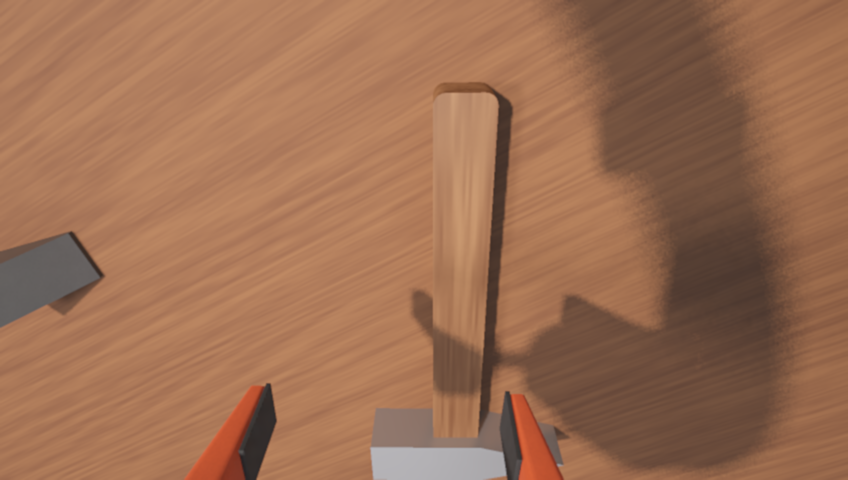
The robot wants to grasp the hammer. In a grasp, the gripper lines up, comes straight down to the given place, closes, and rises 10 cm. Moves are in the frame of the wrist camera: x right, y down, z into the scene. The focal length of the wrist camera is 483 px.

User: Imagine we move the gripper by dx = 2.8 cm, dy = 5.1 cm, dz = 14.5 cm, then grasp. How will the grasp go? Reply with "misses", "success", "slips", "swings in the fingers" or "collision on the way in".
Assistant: success
